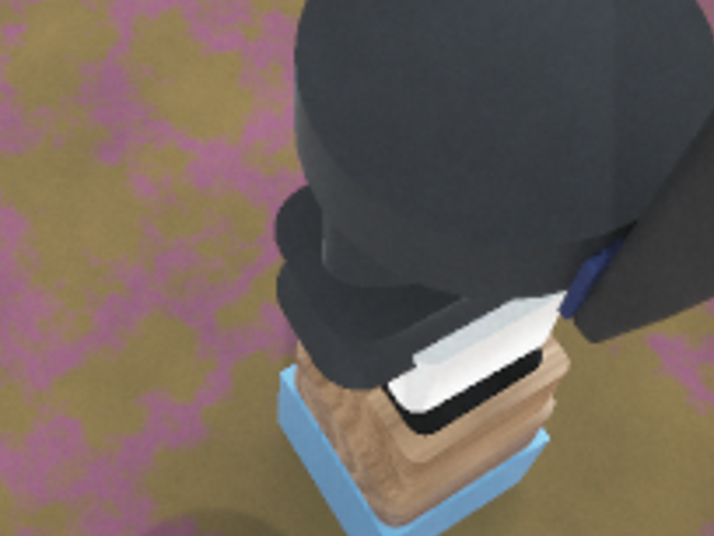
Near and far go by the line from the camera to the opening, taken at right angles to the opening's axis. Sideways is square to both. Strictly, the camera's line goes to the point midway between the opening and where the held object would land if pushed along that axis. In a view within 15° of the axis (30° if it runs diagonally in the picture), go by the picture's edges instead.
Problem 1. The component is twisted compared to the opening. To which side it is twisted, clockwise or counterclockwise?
Clockwise
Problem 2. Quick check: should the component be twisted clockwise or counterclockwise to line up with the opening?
counterclockwise
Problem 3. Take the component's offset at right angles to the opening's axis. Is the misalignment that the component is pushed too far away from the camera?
No
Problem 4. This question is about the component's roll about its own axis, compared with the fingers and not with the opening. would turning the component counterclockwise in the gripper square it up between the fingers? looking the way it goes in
yes
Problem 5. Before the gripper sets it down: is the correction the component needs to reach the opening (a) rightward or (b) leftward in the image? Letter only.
a
